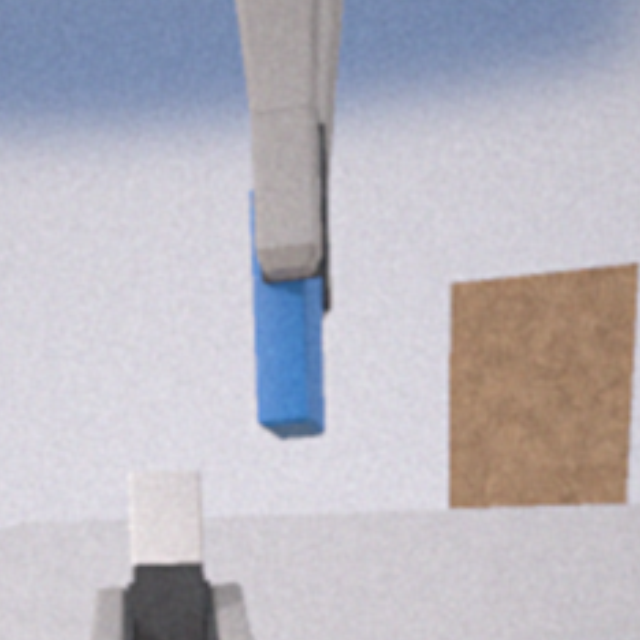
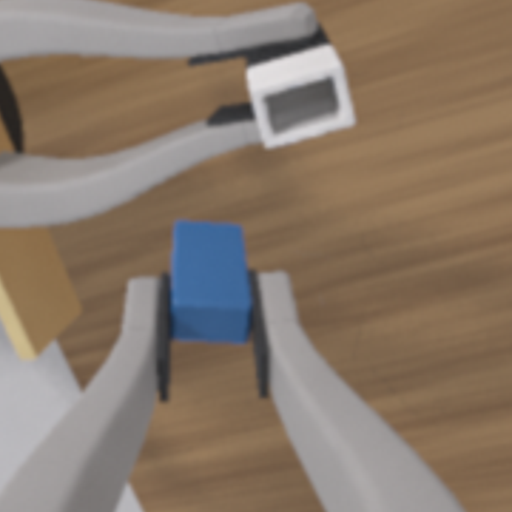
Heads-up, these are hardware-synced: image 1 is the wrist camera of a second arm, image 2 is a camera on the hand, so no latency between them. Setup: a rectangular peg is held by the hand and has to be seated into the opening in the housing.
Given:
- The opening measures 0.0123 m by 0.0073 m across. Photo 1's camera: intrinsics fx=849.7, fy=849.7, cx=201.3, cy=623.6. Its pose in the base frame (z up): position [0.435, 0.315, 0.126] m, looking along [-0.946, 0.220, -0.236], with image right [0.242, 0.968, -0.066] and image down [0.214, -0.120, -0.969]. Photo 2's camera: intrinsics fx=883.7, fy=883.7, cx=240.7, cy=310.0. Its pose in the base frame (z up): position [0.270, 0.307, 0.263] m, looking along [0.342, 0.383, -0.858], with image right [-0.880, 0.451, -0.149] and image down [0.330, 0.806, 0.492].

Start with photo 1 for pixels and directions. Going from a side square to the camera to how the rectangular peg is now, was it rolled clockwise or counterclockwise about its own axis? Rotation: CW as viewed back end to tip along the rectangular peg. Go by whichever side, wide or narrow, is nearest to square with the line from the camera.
clockwise
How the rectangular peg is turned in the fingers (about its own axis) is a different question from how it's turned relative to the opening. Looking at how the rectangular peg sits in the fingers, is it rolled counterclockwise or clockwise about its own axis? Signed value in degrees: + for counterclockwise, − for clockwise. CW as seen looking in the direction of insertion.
-7
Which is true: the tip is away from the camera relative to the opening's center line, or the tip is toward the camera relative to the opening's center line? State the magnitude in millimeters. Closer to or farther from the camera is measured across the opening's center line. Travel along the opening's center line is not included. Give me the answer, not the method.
20.9 mm toward
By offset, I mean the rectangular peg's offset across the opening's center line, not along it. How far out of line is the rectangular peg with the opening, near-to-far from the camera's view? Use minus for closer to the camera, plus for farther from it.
-20.9 mm
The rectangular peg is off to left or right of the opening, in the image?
Right
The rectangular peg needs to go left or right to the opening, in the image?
Left
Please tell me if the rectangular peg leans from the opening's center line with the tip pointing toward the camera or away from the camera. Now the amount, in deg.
1 degree toward
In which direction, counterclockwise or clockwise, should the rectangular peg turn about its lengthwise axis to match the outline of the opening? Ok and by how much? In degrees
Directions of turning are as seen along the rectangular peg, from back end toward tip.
21 degrees counterclockwise
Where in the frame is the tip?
x=292, y=432
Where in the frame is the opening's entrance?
x=164, y=476
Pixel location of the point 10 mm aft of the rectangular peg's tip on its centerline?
x=290, y=356
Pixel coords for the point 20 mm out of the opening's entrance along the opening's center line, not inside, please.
x=160, y=348
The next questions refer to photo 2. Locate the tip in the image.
x=207, y=239
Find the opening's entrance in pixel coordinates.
x=303, y=107
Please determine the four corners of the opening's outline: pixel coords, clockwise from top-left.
x=262, y=97, x=333, y=76, x=343, y=117, x=273, y=137
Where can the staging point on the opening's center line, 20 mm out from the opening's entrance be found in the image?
x=315, y=146
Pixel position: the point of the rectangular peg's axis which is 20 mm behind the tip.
x=209, y=290
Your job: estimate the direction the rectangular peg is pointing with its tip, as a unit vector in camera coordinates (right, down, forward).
[-0.05, -0.48, 0.88]
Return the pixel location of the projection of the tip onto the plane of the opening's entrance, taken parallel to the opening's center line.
x=207, y=232
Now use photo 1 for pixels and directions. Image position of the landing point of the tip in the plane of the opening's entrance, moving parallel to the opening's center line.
x=293, y=453
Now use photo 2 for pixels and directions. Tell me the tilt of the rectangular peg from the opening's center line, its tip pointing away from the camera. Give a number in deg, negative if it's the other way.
0
